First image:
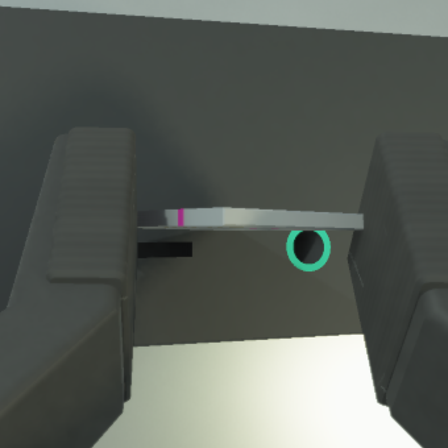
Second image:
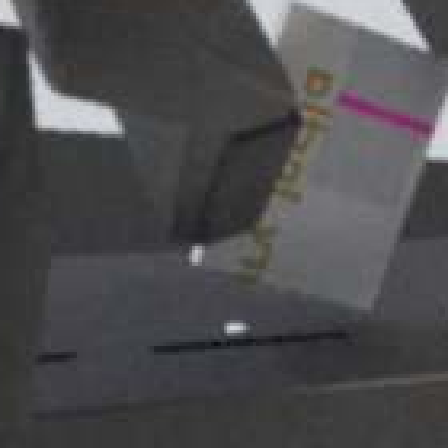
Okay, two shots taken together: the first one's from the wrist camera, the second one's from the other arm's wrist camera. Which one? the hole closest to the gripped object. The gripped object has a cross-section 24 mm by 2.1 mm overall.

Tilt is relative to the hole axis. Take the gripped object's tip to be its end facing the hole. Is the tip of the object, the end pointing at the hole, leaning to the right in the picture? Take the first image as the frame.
No

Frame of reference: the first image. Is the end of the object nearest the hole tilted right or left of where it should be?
left

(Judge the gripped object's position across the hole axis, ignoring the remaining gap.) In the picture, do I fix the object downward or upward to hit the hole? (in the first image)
Fix it downward in the picture.

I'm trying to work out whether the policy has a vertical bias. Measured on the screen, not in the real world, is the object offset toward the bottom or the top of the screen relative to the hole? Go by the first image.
Top

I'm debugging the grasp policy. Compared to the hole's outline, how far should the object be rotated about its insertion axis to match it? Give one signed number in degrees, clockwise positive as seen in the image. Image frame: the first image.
-1.8°

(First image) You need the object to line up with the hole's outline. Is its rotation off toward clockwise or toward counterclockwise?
It's off toward clockwise.

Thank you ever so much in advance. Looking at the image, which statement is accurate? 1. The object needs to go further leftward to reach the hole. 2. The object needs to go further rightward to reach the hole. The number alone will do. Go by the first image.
1

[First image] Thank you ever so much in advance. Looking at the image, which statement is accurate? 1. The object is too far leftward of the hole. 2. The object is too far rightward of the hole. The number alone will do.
2

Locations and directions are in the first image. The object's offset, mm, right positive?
5.6 mm
